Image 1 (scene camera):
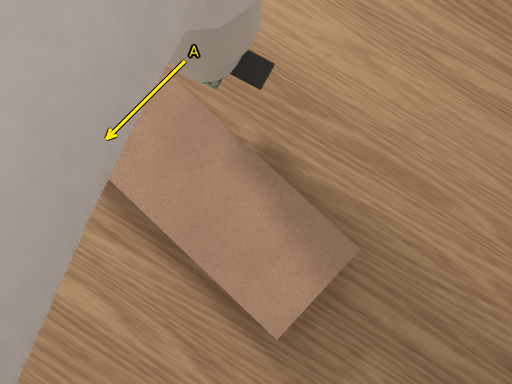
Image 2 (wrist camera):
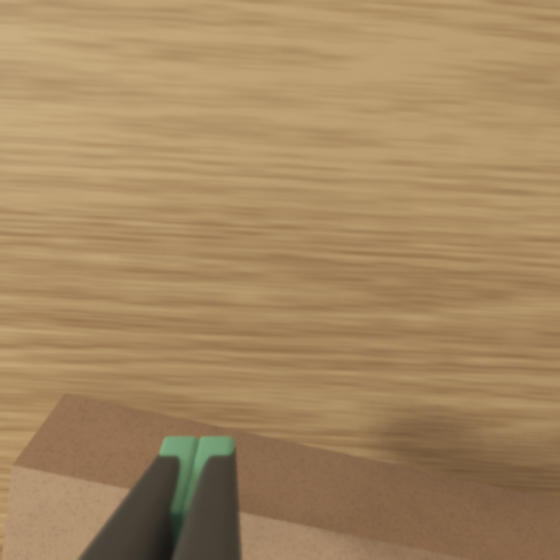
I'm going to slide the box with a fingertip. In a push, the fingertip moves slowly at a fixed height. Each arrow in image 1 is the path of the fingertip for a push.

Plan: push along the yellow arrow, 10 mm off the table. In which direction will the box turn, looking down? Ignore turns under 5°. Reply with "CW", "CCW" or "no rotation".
CCW

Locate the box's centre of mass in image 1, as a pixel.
(212, 196)
